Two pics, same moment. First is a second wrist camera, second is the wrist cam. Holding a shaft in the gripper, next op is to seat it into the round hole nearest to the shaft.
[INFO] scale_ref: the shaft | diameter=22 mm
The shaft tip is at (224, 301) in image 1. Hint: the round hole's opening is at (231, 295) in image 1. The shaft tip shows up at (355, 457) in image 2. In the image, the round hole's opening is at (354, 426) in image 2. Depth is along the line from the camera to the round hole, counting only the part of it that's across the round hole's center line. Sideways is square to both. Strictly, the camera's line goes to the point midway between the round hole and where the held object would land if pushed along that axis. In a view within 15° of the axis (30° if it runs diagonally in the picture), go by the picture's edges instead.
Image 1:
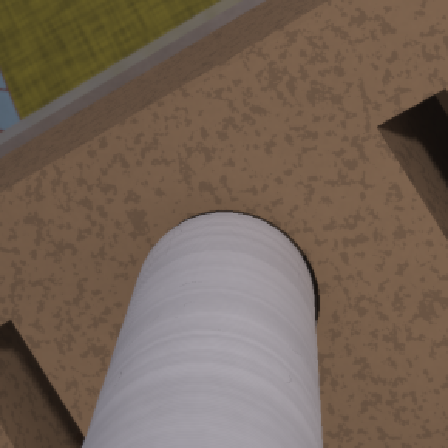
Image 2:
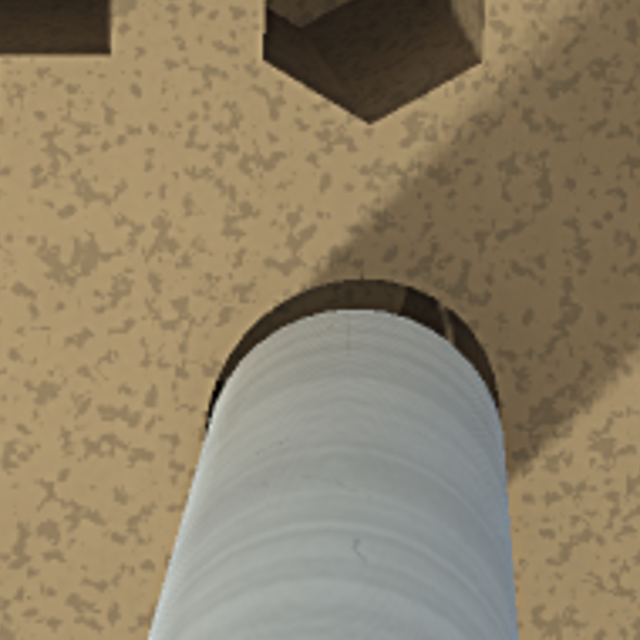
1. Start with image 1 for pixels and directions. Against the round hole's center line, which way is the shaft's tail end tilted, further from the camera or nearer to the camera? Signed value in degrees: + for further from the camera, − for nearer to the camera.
-10
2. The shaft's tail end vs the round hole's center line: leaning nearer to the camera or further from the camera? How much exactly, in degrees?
10 deg nearer
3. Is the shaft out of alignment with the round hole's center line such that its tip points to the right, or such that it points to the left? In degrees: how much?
6 deg left
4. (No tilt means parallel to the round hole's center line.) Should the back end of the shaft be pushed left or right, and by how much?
Left, 6°
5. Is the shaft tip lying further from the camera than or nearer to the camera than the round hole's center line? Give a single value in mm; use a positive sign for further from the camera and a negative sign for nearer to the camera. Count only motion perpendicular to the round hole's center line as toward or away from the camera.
-0.9
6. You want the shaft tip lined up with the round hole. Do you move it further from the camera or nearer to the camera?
further
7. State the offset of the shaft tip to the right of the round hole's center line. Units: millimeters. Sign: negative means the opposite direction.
-0.5
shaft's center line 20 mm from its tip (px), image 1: (216, 366)
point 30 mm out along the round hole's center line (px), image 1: (169, 423)
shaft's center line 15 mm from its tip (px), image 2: (346, 541)
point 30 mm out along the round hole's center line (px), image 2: (433, 603)
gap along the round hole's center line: 3.8 mm
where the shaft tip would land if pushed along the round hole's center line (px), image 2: (347, 438)
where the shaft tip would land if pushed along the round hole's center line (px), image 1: (231, 287)
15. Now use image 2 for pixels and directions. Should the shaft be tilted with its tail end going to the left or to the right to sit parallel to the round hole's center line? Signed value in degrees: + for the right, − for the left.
10
